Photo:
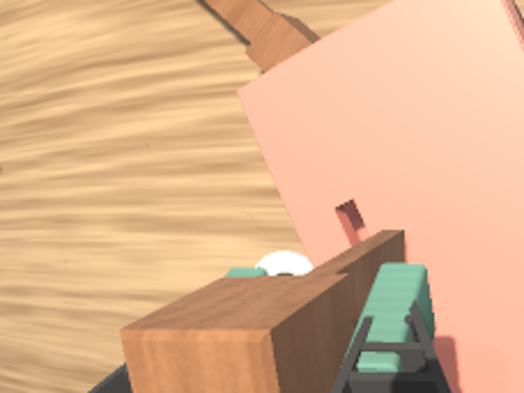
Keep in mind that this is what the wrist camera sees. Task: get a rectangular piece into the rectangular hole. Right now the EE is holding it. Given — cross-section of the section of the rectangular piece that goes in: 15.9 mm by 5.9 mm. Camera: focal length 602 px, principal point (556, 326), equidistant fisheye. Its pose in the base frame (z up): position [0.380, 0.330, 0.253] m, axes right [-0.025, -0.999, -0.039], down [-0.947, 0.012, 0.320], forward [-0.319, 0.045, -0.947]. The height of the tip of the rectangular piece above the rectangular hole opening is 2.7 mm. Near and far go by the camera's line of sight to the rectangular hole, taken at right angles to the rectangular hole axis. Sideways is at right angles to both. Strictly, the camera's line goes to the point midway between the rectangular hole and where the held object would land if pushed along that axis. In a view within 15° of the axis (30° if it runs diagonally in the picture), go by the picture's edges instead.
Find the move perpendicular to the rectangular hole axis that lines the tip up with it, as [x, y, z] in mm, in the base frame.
[7.7, 11.1, 0.0]
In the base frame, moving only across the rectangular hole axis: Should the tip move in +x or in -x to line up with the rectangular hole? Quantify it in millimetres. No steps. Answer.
+x, 7.7 mm
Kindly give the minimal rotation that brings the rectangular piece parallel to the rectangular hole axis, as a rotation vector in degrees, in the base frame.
[-2, -1, 0]
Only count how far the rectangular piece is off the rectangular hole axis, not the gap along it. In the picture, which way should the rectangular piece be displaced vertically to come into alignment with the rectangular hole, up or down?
Up
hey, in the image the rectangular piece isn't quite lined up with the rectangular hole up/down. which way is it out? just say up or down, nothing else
down
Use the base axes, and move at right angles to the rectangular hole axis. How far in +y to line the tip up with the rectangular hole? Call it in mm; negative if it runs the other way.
11.1
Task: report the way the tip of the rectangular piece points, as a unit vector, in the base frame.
[-0.02, 0.04, -1.00]
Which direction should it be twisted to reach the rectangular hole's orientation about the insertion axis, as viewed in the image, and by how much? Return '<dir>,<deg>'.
counterclockwise,22
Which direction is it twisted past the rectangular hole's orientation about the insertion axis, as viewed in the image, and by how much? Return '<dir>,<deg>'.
clockwise,22
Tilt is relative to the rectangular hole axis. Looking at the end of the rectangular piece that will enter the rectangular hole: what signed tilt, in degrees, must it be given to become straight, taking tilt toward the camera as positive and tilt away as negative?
2°
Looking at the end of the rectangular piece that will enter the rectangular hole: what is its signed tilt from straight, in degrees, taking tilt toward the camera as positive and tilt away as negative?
-2°
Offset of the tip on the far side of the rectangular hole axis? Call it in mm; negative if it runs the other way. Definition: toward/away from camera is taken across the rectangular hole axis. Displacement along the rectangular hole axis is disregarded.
-6.5
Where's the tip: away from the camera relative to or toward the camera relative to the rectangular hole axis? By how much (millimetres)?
toward, 6.5 mm
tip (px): (394, 259)
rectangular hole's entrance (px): (356, 230)
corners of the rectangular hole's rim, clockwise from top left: (333, 208), (353, 198), (378, 253), (359, 262)
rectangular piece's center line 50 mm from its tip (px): (326, 315)
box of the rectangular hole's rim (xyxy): [333, 198, 378, 262]
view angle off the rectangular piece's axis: 19°
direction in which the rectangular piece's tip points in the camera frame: [0.00, -0.30, 0.95]
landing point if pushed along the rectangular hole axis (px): (397, 257)
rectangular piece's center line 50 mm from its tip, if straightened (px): (317, 319)
